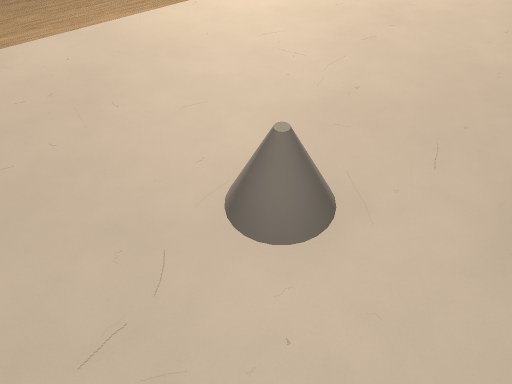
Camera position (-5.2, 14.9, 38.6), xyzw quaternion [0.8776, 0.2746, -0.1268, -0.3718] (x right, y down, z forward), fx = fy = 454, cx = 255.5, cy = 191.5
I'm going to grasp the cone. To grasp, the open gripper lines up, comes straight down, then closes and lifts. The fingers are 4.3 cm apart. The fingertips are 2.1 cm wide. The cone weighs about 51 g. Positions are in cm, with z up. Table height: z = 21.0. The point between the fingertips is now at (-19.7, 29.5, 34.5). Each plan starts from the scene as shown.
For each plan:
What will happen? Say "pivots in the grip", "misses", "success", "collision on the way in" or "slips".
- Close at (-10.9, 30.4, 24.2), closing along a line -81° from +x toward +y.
misses
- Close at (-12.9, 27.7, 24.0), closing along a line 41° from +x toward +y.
misses
